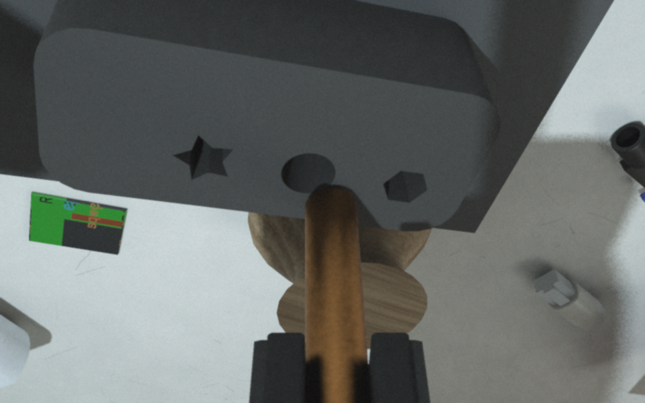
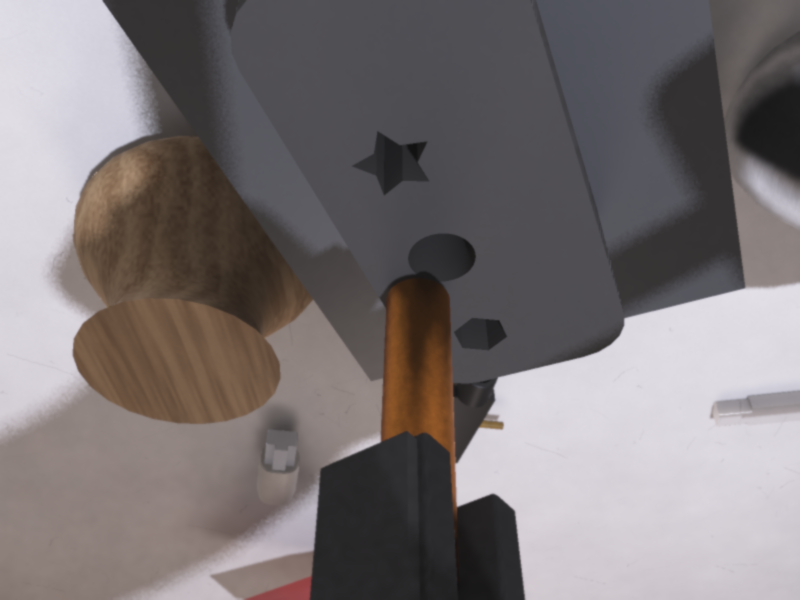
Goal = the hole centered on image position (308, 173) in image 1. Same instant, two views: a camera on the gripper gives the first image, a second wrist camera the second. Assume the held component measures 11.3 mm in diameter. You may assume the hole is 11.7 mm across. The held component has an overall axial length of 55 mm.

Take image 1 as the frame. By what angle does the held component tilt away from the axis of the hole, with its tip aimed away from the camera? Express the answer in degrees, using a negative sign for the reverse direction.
0.2

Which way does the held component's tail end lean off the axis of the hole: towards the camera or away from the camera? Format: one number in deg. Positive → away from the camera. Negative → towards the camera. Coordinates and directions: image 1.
-0.2

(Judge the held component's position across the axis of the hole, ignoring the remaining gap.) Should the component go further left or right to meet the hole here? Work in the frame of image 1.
left

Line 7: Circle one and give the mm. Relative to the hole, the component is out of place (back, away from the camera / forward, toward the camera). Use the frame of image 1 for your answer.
Back, away from the camera, 8.5 mm

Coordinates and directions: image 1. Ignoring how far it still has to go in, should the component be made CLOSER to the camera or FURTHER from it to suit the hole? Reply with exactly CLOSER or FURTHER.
CLOSER

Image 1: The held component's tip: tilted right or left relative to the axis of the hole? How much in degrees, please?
right, 2.7 deg

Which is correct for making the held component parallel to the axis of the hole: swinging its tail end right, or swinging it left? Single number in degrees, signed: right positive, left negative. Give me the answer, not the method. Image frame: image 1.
2.7
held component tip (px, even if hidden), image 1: (330, 203)
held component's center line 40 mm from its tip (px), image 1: (336, 361)
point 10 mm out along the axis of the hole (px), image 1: (310, 207)
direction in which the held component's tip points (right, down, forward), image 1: [-0.01, -0.71, 0.70]
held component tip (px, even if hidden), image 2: (418, 296)
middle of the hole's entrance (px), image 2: (441, 258)
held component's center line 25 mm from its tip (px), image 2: (417, 409)
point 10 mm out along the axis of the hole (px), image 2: (444, 301)
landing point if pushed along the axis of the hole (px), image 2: (418, 292)
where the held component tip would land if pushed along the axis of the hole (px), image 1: (330, 200)

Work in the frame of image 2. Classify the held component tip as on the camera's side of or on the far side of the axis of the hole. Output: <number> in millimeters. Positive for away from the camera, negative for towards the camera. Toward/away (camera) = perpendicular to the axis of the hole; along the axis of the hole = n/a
8.4

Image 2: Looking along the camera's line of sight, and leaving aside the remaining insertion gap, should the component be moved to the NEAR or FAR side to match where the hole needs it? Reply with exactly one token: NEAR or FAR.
NEAR

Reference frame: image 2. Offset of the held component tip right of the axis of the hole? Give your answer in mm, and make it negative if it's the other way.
-4.5

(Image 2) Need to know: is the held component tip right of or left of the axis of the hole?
left
